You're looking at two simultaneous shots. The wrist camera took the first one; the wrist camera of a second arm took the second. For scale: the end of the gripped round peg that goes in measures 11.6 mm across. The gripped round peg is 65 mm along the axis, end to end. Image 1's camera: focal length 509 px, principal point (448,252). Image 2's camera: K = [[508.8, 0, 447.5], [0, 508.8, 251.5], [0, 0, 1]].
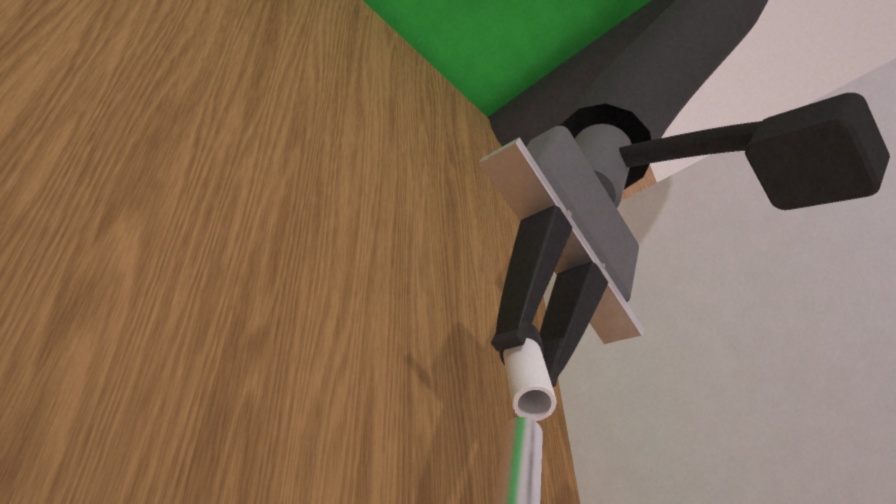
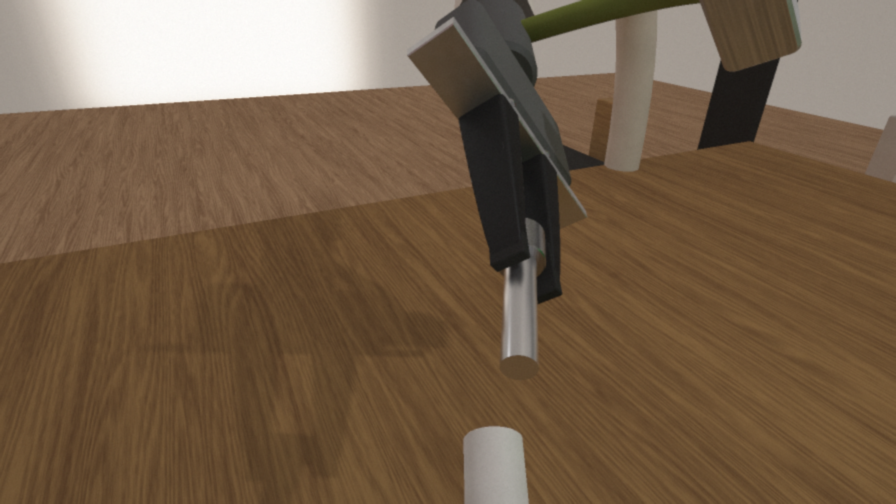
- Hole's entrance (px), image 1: (534,403)
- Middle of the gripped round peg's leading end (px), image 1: (523,432)
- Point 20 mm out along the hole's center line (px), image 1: (544,443)
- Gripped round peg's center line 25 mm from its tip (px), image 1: (517,496)
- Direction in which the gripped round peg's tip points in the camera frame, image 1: [0.20, -0.34, 0.92]
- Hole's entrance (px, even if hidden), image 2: (492,438)
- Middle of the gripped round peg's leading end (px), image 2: (519,367)
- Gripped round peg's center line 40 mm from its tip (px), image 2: (520,278)
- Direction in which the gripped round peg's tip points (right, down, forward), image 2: [-0.12, 0.62, -0.77]
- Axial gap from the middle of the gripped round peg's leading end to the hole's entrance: 22.0 mm
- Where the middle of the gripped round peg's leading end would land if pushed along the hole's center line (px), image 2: (526,441)
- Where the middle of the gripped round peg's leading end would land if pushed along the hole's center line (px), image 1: (514,389)

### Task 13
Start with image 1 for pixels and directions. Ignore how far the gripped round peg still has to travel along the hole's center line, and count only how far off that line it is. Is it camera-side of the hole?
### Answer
Yes.

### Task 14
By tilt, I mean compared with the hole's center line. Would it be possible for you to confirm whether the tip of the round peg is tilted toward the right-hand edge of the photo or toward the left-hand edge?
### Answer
It is tilted toward the right-hand edge.

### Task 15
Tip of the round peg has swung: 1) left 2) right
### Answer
2

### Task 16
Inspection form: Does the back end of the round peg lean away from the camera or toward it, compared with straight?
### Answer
The back end leans 2.8° toward the camera.

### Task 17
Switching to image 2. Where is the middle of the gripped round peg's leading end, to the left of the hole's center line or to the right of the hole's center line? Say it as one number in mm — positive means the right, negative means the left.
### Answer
+8.9

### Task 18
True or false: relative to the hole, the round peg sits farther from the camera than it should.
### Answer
True

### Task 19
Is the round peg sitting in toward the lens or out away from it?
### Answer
out
